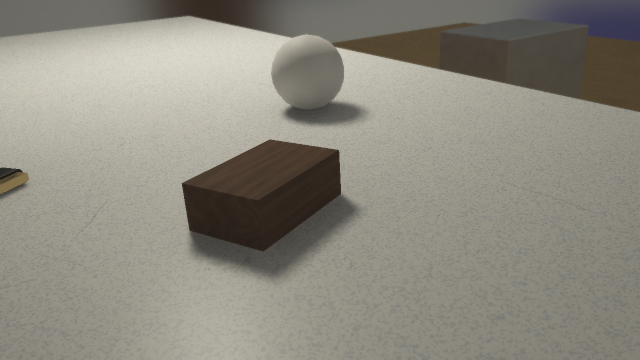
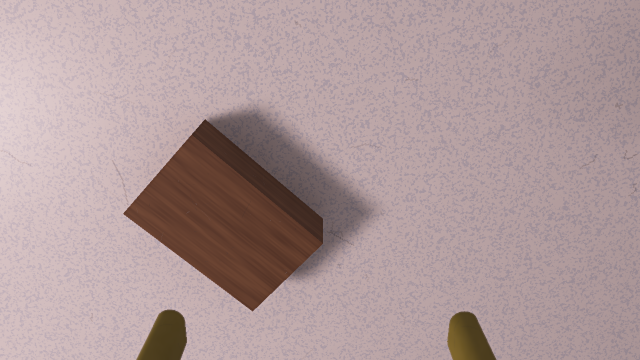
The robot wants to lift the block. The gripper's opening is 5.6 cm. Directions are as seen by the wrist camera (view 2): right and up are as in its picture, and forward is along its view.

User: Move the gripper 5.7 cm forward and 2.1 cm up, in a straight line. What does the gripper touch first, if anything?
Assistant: Nothing

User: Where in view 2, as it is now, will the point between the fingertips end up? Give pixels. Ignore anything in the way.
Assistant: [318, 213]

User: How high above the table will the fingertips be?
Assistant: 6.5 cm
